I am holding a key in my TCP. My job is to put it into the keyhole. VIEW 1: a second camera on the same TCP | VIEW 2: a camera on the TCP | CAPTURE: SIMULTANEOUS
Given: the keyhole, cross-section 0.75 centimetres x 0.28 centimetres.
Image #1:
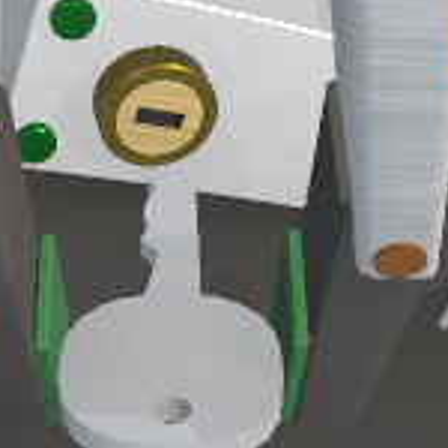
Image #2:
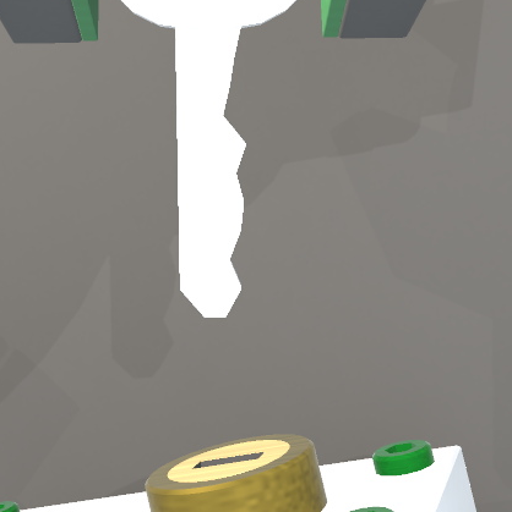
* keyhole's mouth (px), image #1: (159, 118)
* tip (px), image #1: (168, 172)
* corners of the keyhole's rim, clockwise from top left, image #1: (138, 106), (185, 114), (179, 129), (133, 122)
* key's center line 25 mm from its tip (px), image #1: (169, 280)
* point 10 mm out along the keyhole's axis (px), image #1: (174, 154)
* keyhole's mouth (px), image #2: (228, 460)
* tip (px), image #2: (215, 315)
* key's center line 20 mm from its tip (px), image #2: (211, 125)
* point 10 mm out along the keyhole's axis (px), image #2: (206, 367)
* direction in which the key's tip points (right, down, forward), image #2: [0.02, 1.00, 0.03]
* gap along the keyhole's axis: 15.2 mm
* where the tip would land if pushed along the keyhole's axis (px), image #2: (248, 457)
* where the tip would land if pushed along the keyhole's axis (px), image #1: (145, 116)

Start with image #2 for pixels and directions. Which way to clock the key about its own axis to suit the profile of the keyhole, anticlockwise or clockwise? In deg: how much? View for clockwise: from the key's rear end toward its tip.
19 degrees clockwise

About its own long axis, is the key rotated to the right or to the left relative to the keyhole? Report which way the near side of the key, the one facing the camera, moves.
right

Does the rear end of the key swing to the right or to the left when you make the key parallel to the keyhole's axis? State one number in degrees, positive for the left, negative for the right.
12

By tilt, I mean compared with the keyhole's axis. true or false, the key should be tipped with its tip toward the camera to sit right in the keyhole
true

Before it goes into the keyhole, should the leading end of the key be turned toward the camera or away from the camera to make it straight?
toward

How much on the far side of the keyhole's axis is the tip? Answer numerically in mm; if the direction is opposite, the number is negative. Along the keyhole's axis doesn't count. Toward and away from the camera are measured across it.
-0.8

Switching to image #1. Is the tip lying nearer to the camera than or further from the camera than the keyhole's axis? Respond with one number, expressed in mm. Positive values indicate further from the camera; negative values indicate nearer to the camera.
-1.3

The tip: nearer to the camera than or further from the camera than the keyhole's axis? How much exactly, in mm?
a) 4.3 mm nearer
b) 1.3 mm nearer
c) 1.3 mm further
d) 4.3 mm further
b

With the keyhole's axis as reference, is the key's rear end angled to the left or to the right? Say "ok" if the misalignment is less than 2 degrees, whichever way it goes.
left

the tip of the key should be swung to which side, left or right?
left
